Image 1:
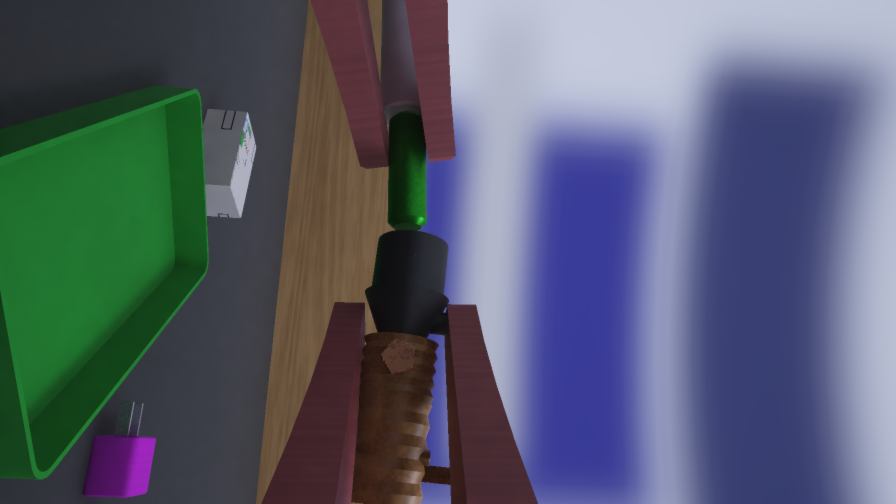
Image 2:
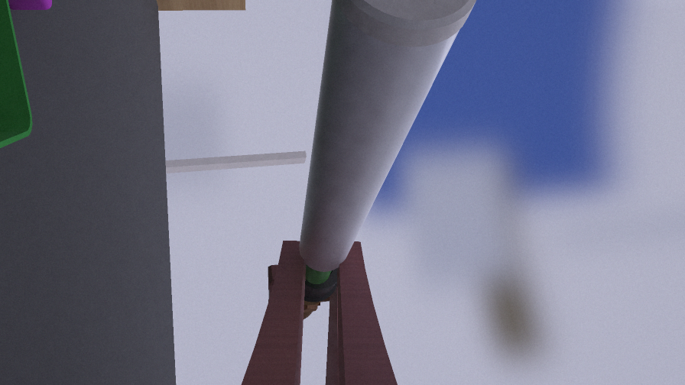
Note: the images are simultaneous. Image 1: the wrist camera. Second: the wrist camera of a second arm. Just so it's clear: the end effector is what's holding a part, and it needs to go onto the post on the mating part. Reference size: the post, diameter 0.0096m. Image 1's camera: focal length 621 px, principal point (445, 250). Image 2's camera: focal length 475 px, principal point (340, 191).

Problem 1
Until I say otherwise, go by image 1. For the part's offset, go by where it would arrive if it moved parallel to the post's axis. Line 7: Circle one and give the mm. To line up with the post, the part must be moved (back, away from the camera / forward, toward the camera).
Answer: Forward, toward the camera, 2.8 mm

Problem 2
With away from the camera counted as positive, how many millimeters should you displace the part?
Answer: -2.8 mm

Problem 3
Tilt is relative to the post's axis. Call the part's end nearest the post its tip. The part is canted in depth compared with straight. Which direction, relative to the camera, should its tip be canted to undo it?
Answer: Toward the camera

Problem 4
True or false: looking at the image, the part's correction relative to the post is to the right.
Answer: False

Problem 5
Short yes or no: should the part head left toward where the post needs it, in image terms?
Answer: Yes

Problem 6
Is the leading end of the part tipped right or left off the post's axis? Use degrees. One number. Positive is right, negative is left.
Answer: 6

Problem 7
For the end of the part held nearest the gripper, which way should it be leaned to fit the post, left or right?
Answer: right
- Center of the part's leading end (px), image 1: (413, 243)
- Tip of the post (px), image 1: (407, 227)
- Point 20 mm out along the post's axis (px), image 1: (406, 307)
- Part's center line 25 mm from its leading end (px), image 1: (401, 342)
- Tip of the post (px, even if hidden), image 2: (316, 271)
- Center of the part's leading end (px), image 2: (319, 265)
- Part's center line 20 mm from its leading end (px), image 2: (310, 280)
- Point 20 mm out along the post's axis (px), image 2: (312, 283)
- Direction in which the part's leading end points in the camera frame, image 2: [0.22, -0.43, -0.87]
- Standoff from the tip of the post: 3.1 mm
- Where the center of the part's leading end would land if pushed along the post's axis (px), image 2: (320, 263)
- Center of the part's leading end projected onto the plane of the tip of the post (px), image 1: (413, 231)
